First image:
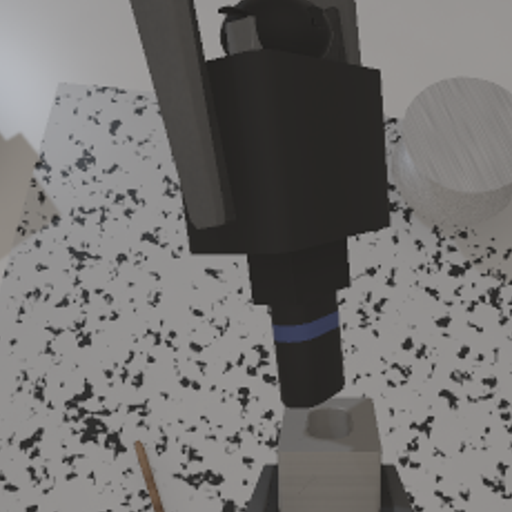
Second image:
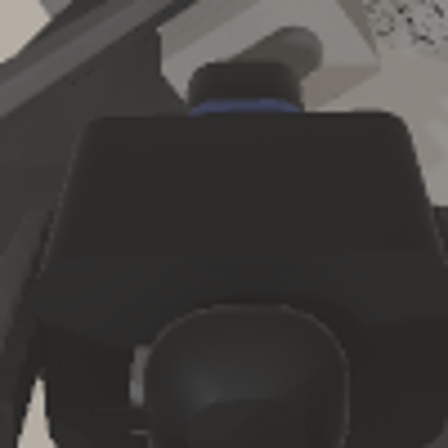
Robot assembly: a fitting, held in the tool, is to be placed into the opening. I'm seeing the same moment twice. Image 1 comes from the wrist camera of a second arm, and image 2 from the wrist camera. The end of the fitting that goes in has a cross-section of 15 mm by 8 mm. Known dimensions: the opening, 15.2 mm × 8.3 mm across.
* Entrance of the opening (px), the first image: [329, 421]
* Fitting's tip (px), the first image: [314, 394]
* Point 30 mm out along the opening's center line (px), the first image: [329, 268]
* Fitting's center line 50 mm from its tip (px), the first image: [284, 112]
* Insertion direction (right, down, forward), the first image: [0.00, 0.96, 0.27]
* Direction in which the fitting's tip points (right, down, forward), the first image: [0.09, 0.96, 0.25]
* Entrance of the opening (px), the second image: [271, 67]
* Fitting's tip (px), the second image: [244, 87]
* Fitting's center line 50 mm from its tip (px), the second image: [245, 315]
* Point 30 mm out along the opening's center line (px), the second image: [286, 195]
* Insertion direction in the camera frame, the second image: [-0.05, -0.40, 0.91]
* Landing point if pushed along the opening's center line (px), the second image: [242, 62]
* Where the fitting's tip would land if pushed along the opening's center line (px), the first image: [314, 427]
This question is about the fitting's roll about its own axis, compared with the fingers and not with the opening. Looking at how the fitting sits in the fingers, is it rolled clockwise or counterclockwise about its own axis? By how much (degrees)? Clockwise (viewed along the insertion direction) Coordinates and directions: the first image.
Counterclockwise, 1 deg
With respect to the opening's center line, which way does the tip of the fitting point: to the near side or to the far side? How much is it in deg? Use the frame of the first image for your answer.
Near side, 1 deg
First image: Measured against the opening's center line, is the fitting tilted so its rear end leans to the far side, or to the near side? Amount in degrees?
Far side, 1 deg
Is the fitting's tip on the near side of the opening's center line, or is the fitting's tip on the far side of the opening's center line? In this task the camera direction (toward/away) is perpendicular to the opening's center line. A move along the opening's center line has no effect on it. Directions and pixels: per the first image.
Near side
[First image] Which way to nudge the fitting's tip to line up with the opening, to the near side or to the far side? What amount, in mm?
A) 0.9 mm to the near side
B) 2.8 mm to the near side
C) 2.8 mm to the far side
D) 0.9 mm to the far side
C
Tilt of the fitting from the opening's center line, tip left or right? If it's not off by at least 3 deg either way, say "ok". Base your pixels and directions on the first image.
Right
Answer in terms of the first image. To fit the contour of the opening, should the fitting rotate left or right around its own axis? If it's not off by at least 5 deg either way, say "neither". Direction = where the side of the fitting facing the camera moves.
Right
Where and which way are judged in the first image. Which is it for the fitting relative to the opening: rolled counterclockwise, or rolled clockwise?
Clockwise
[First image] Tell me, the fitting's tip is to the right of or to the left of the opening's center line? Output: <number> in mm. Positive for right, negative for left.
-2.9
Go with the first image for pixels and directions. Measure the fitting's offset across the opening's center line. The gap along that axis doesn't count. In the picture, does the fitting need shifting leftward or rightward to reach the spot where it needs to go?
It needs shifting rightward.
